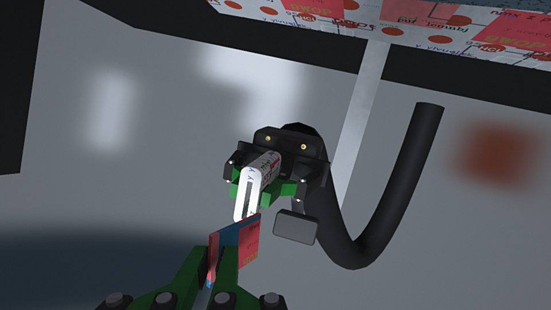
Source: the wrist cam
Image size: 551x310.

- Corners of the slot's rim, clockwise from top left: (247, 181), (252, 182), (246, 220), (241, 218)
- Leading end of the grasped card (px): (257, 234)
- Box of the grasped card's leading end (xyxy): [254, 212, 261, 257]
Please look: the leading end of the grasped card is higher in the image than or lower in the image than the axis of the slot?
Lower
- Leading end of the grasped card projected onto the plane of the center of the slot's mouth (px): (272, 211)
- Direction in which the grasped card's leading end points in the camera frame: [0.58, -0.12, 0.81]
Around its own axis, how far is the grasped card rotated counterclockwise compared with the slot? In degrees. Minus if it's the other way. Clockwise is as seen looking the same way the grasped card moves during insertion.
6
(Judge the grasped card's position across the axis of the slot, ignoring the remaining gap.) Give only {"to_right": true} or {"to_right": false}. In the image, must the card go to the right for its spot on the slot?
{"to_right": false}
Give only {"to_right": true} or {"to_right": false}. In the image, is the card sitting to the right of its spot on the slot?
{"to_right": true}
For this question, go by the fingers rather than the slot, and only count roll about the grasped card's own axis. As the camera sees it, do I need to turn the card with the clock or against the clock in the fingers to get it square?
against
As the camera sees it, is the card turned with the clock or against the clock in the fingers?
with
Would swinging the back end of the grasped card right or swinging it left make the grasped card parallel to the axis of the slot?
Right
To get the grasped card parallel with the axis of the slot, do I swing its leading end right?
No
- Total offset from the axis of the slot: 17 mm
